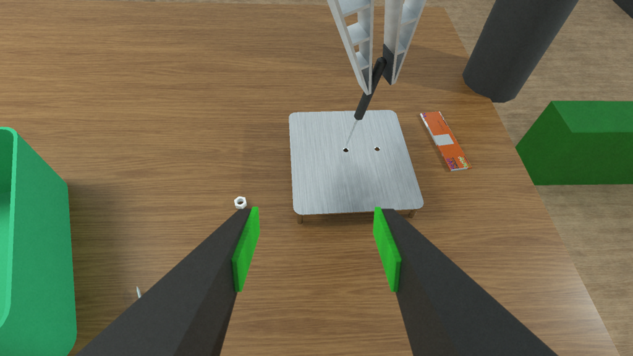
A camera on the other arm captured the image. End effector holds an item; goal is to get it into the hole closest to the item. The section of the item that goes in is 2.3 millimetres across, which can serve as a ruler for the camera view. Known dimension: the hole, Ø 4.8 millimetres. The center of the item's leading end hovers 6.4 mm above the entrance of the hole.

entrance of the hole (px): [345, 150]
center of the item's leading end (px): [345, 146]
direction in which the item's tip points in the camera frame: [-0.26, 0.68, 0.69]
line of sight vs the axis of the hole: 41 deg
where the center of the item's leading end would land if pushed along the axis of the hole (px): [345, 150]
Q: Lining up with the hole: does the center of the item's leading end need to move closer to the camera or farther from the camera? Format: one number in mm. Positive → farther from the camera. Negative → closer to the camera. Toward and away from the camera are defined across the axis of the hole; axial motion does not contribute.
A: 1.1
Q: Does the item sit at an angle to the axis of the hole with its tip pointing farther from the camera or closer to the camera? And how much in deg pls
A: closer, 11 deg
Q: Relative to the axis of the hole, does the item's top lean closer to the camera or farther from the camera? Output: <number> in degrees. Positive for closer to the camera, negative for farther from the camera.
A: -11
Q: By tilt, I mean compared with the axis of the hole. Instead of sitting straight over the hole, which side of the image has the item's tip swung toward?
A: Left
